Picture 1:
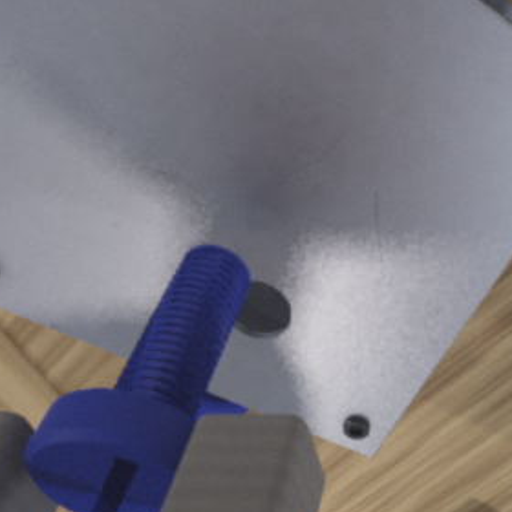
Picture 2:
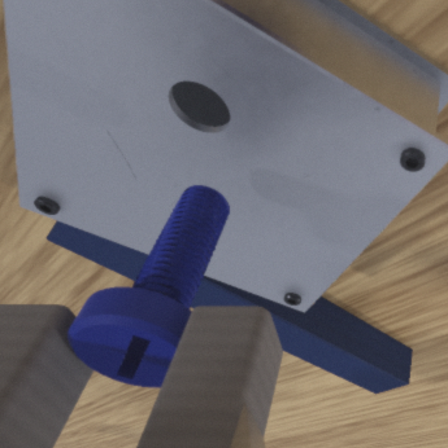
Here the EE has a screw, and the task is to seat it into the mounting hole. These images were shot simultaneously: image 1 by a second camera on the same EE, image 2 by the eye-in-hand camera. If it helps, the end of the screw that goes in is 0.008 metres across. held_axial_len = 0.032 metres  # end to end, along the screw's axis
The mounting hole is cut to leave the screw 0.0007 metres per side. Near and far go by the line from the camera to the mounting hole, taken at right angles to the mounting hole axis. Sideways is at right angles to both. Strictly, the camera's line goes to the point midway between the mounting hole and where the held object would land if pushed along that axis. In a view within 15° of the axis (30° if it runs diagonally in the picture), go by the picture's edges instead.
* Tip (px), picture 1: (218, 270)
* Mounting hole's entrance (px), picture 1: (257, 310)
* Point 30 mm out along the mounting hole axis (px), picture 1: (197, 453)
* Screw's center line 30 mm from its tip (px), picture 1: (123, 470)
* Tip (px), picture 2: (206, 203)
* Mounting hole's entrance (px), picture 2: (199, 108)
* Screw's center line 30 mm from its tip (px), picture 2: (139, 345)
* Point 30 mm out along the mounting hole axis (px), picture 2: (125, 255)
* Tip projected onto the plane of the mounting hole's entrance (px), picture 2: (223, 163)
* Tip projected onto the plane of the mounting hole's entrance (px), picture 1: (237, 235)

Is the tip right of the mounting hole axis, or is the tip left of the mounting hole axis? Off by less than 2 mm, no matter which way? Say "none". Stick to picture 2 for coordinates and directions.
Right

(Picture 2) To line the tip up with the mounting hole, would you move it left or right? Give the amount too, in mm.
Left, 7 mm

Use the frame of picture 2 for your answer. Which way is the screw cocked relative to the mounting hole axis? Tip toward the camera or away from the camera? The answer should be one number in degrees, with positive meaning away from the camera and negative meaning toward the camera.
10

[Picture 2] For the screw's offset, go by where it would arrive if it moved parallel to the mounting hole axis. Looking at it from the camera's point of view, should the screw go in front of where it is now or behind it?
front

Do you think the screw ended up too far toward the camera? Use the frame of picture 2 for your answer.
No

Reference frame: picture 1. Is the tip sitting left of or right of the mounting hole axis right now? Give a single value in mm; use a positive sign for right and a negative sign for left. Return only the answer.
-6
